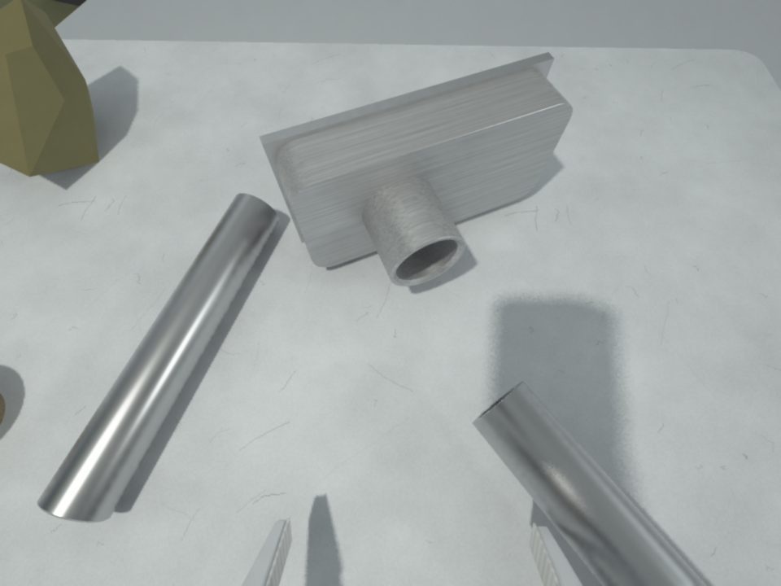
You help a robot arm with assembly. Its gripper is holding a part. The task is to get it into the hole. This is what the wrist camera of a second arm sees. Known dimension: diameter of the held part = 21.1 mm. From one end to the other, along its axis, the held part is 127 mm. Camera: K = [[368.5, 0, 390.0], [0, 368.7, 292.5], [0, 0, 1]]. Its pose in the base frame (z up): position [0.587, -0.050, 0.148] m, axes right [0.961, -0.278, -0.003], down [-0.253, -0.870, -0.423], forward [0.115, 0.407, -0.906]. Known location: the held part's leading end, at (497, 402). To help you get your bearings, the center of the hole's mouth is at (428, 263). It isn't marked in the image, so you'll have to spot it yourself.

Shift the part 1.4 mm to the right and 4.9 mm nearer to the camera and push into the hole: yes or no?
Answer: No. Swing the part's tail end 13° to the left and 5° nearer to the camera, pivoting on its leading end. Then make that move, and push it straight in.
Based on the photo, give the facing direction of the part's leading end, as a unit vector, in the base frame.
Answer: [-0.36, 0.93, 0.01]
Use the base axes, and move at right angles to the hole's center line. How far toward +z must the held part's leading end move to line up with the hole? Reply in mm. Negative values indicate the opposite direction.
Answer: 5.1
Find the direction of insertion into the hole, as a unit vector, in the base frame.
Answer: [-0.12, 0.99, 0.00]
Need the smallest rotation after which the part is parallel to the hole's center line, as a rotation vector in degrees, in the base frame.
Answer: [0, 0, -14]
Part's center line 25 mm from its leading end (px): (556, 471)
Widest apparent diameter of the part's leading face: 66 px
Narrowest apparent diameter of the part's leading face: 4 px
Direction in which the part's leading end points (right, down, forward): [-0.60, -0.73, 0.33]
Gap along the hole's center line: 51.9 mm
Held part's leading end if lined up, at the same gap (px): (501, 399)
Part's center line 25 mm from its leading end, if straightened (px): (540, 483)
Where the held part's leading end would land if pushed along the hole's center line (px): (427, 270)
